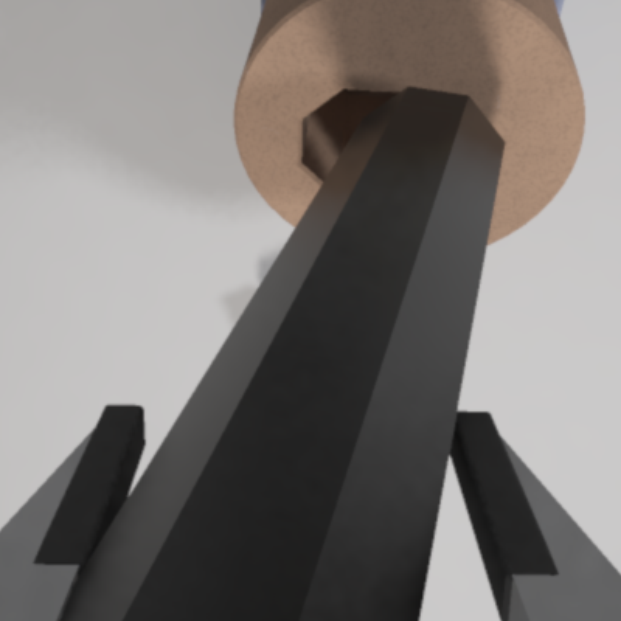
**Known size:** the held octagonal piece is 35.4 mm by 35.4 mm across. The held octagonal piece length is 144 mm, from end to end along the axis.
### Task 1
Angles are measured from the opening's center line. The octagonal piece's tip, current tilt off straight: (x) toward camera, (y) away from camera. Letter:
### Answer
y

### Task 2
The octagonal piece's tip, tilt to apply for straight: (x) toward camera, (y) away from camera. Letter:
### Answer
x

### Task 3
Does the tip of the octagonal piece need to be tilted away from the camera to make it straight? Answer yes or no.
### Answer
no

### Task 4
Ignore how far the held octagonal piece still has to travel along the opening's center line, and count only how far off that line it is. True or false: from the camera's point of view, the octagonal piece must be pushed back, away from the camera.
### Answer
True

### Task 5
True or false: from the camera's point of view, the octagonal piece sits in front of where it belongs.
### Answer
True

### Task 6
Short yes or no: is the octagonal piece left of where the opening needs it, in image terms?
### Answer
No

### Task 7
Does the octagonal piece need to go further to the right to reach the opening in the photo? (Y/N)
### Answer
N

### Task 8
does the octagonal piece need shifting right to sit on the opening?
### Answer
no

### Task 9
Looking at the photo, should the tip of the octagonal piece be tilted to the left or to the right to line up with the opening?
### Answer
To the left.

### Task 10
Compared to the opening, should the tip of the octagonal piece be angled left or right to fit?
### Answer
Left.
